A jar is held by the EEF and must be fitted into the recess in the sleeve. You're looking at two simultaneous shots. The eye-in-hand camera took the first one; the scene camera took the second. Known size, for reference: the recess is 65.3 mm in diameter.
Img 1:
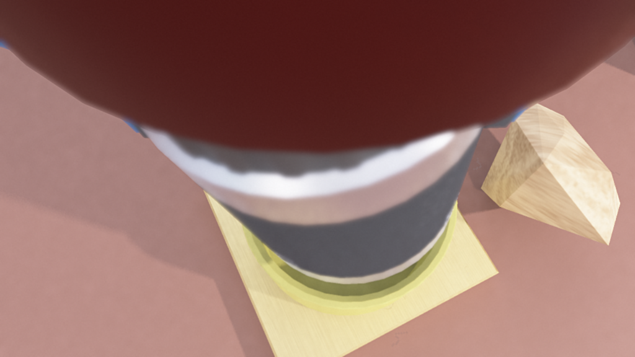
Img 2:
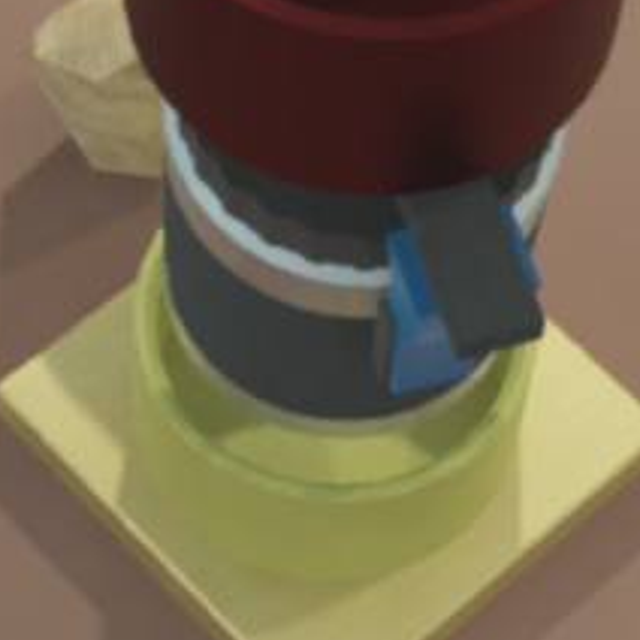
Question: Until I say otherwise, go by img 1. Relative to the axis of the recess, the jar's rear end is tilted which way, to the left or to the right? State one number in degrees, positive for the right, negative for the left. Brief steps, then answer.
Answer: Lower end at [350, 182]
10 mm back along its center line: [346, 169]
If it were straight, that would be at [351, 170]
The difference has a component of 4.9 px to the left
At about 3.49 px/mm, that's 4.9 / 3.49 = 1.4 mm
Its rear end leans asin(1.4 / 10) = 8° that way, so its lower end points to the right
Answer: -8
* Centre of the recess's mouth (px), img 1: [347, 196]
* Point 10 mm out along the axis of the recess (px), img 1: [348, 187]
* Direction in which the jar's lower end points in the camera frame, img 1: [0.16, 0.37, 0.91]
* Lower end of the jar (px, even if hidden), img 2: [340, 274]
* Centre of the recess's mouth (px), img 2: [336, 316]
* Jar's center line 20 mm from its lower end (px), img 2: [346, 231]
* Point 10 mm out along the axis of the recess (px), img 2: [339, 289]
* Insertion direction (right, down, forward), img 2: [-0.03, 0.50, 0.87]
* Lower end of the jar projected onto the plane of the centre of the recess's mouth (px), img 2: [336, 315]
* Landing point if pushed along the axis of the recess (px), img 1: [348, 196]
